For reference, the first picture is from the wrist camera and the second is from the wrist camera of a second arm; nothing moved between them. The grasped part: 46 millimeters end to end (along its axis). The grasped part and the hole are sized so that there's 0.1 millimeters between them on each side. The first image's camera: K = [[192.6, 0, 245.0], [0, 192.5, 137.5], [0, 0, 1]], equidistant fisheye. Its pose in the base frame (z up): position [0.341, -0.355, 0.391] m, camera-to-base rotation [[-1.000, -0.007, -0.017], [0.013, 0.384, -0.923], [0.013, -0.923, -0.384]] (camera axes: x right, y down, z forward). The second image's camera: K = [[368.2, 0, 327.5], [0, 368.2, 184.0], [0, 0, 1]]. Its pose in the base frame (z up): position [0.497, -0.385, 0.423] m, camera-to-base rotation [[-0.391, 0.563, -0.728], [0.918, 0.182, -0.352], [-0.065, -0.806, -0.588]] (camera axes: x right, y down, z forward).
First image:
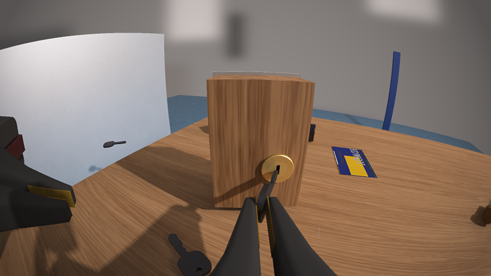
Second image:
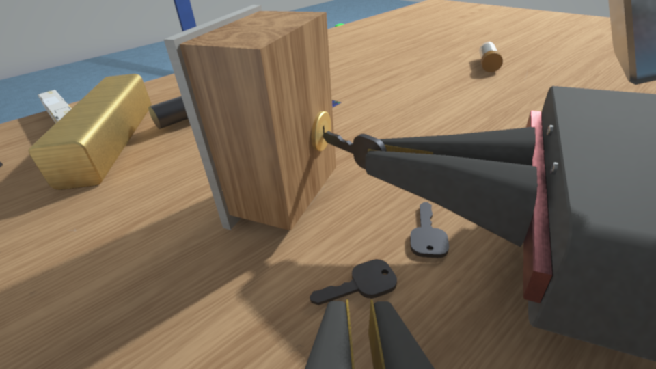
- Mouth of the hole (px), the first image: [277, 169]
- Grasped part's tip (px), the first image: [276, 172]
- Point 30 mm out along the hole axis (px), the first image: [285, 195]
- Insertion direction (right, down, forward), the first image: [-0.01, -0.38, 0.92]
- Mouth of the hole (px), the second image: [323, 131]
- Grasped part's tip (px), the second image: [324, 135]
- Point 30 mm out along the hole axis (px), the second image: [370, 138]
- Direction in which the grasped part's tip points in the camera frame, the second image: [-0.72, -0.37, 0.59]
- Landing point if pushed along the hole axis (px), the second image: [323, 134]
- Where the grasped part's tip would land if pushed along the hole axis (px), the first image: [276, 171]

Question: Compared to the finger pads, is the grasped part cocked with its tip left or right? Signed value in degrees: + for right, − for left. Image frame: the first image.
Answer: 20.9

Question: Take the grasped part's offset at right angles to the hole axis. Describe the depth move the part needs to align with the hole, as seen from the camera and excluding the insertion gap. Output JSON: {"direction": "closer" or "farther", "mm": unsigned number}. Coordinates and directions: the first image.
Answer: {"direction": "closer", "mm": 1.3}

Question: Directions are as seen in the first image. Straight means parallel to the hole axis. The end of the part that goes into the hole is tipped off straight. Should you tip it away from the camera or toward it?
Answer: toward

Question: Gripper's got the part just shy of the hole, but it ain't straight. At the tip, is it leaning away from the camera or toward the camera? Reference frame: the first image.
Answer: Away

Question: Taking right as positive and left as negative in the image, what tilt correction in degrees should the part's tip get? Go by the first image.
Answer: -19.8°

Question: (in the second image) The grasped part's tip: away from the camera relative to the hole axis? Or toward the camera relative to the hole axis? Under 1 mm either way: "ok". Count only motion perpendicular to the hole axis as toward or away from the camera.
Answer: ok
